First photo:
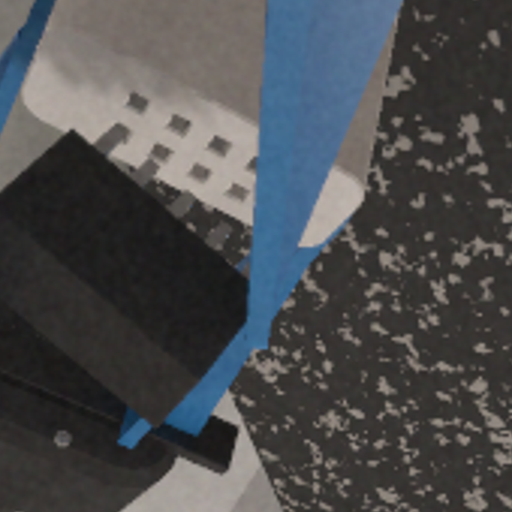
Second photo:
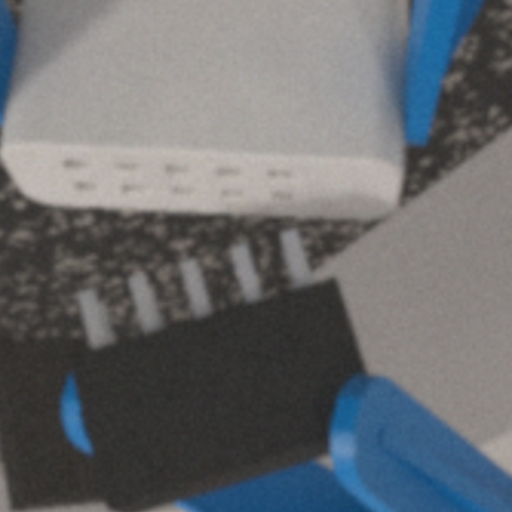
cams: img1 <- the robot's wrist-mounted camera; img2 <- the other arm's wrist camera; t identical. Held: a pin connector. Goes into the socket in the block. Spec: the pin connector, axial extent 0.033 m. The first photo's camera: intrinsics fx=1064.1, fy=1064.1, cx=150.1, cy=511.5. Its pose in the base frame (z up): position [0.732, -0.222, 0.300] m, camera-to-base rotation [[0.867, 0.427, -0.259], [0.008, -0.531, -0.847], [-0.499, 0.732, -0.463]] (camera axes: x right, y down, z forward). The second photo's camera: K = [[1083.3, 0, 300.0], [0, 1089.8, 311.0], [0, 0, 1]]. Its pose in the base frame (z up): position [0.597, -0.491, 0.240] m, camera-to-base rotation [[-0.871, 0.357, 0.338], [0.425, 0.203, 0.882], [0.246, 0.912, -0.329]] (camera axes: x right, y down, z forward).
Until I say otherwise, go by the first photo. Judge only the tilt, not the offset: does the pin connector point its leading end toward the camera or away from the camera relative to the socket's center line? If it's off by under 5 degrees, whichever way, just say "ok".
Away
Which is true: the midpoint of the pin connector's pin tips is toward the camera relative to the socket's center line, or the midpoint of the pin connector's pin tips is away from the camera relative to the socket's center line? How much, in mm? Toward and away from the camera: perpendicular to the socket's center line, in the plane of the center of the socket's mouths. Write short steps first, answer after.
The first photo: leading end at [178, 212], socket at [208, 160]
The second photo: leading end at [191, 270], socket at [181, 182]
Let g be the gap along the axis, d the offset away from the first photo's camera, and s the offset to the right in the first photo
s ≈ -2.5 mm
In the first photo it looks 9.6 mm out along the axis: 0.72 g + 0.69 d + 0.01 s = 9.6
In the second photo it looks 13.3 mm out along the axis: 0.91 g - 0.37 d + 0.16 s = 13.3
Solving: g = 14.6 mm, d = -1.2 mm
Answer: 1.2 mm toward
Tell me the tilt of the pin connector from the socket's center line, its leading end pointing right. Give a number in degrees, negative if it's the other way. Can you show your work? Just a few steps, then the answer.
Leading end at [178, 212]
30 mm back along its center line: [86, 311]
If it were straight, that would be at [137, 352]
The difference has a component of 60.5 px left
At about 6.31 px/mm, that's 60.5 / 6.31 = 9.6 mm
Its rear end leans asin(9.6 / 30) = 19° that way, so its leading end points right
Answer: 19
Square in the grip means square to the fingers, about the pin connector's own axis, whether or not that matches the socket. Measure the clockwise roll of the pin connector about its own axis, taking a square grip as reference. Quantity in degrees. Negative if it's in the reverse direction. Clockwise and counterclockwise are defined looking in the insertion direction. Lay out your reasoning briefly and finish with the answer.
Across its leading end, its midline runs from [101, 145] to [254, 277]
Square in the fingers, that would run from [94, 185] to [268, 240]
So it's rolled about 29° clockwise
Answer: 29
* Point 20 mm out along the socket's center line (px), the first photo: [184, 245]
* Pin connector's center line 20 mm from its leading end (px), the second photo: [226, 392]
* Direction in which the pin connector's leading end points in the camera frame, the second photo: [-0.29, -0.93, 0.24]
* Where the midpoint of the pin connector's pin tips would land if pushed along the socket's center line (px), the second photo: [199, 184]
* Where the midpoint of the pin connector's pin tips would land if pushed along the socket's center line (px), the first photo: [196, 151]
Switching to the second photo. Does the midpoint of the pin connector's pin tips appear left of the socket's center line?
No
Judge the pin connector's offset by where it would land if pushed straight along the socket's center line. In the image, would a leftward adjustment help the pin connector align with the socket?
Yes
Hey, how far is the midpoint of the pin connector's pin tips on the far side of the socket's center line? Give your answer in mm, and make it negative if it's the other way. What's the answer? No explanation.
0.2
